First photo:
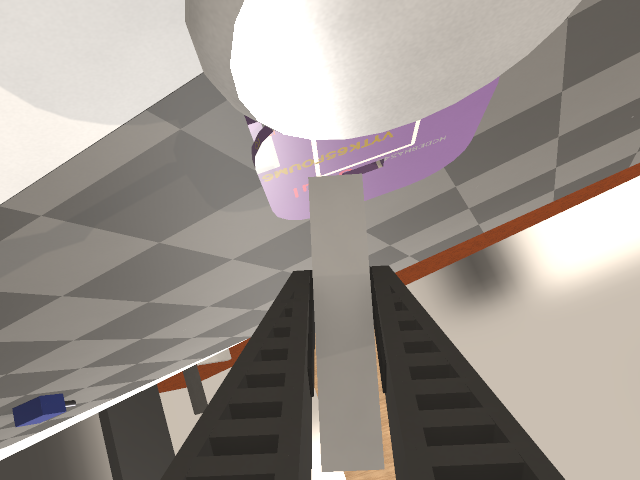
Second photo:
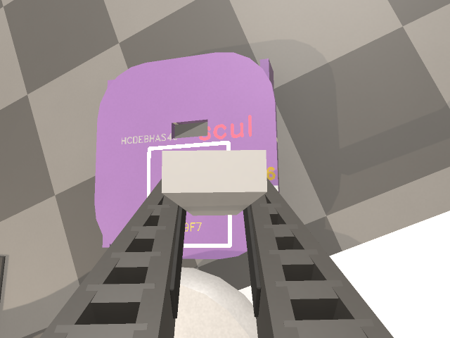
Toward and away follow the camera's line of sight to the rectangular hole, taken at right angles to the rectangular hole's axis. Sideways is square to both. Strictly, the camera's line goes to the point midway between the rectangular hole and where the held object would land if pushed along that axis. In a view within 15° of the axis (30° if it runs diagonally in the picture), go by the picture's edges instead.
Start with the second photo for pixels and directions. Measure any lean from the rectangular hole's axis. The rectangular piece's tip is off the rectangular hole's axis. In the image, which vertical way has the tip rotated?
Down
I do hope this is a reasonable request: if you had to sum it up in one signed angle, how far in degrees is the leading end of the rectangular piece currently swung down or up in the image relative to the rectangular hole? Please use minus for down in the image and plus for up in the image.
-8°
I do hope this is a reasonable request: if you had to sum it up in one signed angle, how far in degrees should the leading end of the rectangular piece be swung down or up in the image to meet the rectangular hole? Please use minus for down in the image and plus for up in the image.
+8°
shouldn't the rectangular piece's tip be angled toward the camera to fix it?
yes
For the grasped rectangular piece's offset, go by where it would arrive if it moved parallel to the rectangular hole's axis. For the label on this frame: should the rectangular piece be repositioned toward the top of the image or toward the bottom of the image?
Top
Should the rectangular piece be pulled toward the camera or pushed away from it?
pushed
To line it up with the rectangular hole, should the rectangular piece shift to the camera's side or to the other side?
the other side
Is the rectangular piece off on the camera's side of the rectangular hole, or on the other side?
the camera's side
